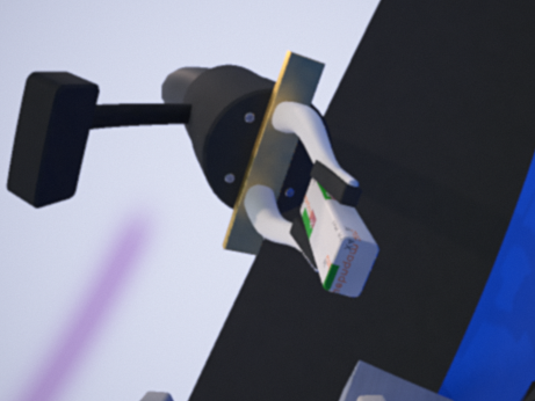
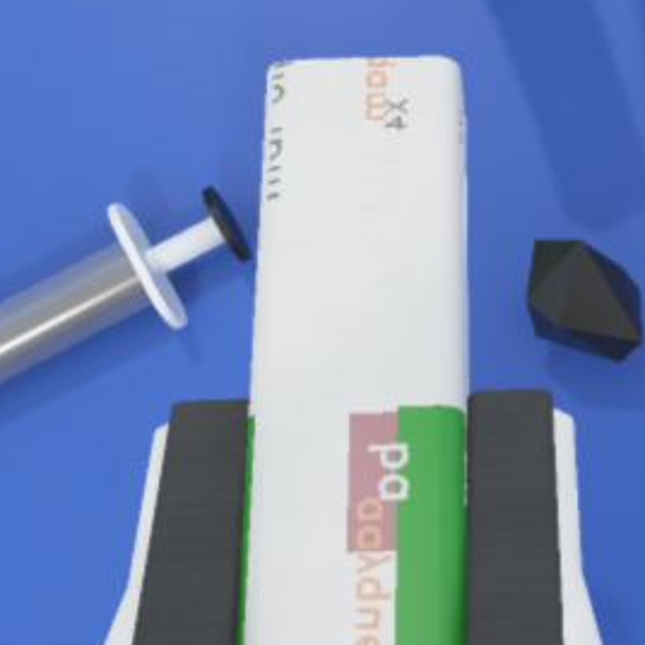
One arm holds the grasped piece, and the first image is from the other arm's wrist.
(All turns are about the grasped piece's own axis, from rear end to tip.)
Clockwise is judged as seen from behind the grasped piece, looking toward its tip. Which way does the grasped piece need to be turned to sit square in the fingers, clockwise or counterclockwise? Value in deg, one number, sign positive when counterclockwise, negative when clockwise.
0

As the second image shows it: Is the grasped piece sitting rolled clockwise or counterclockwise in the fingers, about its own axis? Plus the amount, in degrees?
0°

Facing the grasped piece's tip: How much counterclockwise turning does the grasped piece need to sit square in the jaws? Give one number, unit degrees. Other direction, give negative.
0

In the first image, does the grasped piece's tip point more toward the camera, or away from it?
Toward
